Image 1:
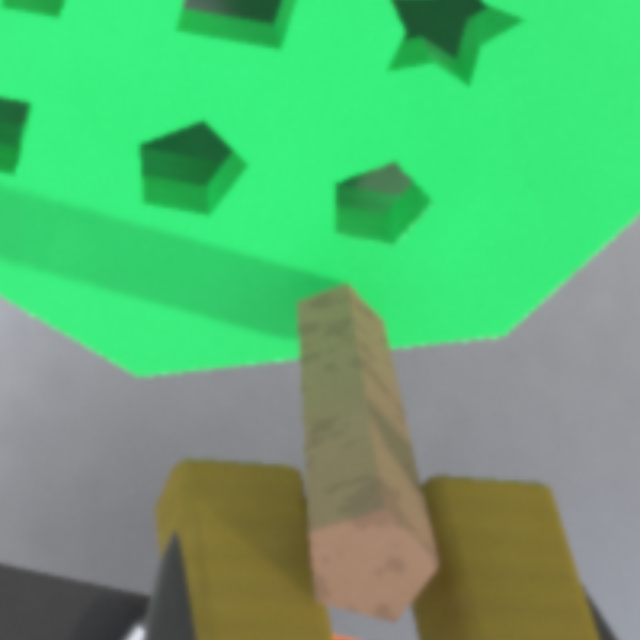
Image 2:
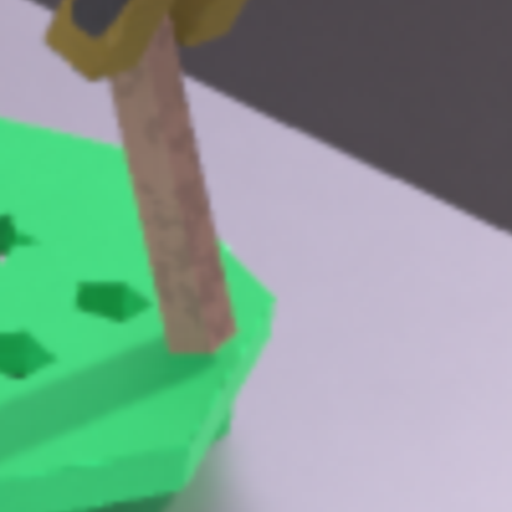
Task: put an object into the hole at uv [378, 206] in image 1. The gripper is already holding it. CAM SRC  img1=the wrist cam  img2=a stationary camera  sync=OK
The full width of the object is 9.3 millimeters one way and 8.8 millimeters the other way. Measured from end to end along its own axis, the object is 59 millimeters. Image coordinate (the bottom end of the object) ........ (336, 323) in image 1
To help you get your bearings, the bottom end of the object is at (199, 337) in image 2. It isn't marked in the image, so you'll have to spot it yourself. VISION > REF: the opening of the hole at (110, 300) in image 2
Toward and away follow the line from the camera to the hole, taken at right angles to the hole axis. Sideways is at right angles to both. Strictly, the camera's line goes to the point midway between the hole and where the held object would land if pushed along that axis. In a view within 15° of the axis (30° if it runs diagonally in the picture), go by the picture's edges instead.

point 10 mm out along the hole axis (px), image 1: (394, 255)
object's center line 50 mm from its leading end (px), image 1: (361, 517)
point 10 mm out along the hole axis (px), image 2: (118, 234)
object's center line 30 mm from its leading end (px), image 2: (155, 134)
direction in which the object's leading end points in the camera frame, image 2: [0.25, 0.89, 0.39]
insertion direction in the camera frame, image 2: [-0.04, 0.89, 0.46]
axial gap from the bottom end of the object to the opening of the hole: 1.4 mm
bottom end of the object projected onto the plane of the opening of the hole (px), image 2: (198, 347)
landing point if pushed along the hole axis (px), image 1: (335, 316)
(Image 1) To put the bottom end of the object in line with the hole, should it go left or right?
right
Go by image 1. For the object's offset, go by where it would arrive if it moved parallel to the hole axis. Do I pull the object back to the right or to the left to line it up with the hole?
right
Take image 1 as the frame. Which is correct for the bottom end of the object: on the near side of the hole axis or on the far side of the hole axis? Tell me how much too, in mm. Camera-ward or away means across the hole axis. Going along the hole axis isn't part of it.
far side, 12.8 mm
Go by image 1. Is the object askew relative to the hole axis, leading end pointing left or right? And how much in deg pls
right, 1°
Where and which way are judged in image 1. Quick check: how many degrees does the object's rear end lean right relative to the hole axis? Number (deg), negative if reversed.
-1
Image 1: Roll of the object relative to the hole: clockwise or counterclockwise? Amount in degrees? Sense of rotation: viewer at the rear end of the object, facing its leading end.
counterclockwise, 3°
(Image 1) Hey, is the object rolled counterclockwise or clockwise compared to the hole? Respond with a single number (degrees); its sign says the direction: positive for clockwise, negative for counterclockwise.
-3
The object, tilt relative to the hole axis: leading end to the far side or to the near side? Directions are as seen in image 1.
far side
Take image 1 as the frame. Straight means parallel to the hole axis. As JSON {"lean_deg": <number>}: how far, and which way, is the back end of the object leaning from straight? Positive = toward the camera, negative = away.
{"lean_deg": 17}
